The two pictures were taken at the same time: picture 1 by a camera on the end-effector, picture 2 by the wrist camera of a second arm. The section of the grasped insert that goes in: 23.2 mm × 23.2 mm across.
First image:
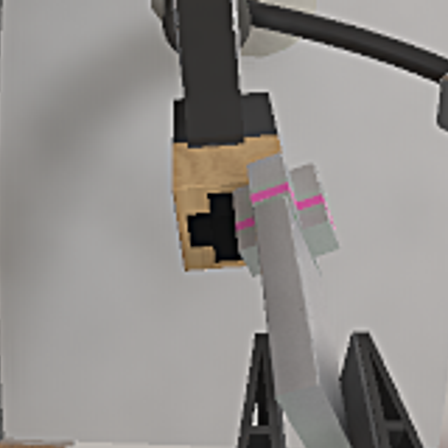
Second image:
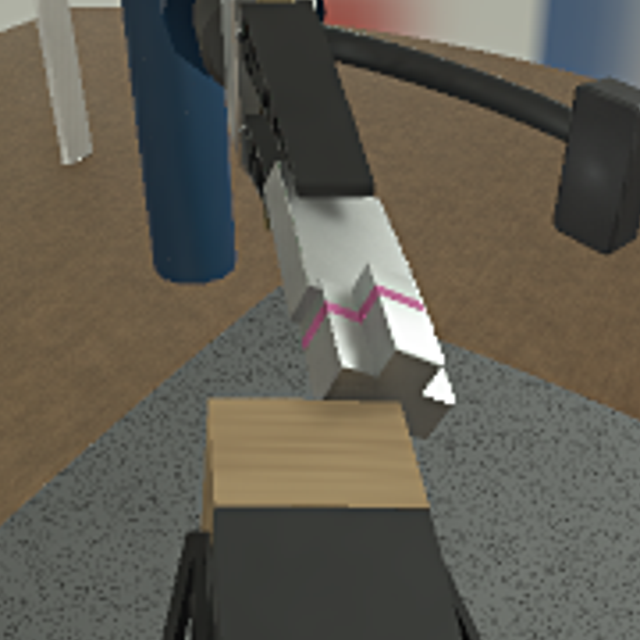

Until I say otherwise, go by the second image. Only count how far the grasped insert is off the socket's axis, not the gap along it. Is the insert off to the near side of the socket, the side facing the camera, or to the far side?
near
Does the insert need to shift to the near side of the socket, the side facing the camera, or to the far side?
far
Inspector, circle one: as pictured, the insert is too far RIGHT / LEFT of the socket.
Right
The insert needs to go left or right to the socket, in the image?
Left
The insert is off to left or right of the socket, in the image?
Right
